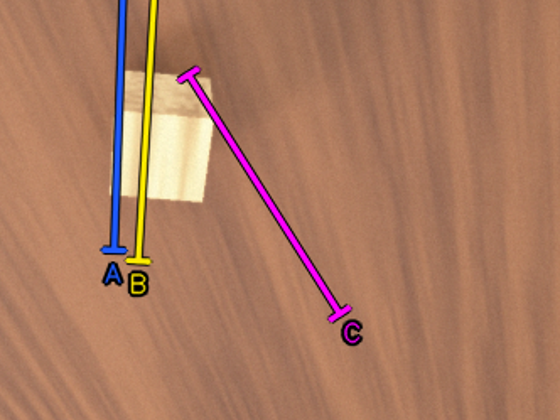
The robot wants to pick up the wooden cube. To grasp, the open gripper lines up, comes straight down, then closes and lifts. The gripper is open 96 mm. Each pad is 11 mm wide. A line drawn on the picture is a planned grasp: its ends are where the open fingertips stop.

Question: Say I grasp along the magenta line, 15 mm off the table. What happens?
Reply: A finger catches its edge, and pushes it aside.
